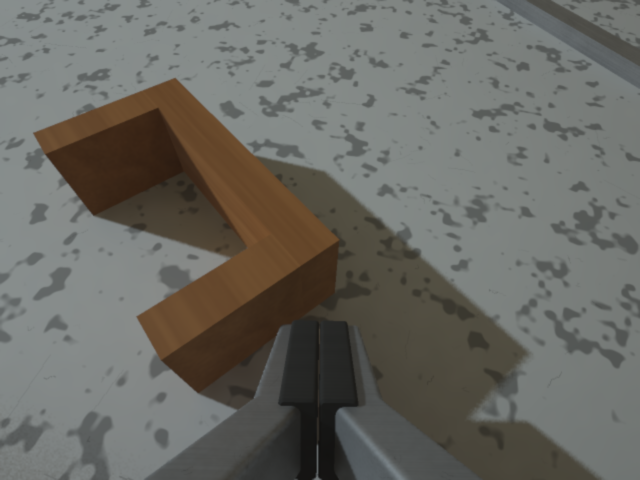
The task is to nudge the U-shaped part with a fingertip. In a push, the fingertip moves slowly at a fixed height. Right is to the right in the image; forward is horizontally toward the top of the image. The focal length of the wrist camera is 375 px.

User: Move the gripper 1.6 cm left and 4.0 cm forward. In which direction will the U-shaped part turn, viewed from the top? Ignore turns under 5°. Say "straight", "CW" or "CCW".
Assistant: CCW

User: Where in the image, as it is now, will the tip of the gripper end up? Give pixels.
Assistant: [271, 231]

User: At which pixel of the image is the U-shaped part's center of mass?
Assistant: [205, 202]

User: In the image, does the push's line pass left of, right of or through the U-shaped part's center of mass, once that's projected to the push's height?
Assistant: Right of it

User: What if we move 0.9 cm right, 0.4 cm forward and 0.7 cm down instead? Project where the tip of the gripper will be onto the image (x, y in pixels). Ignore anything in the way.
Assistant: [348, 346]

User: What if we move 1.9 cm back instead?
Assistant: [319, 427]
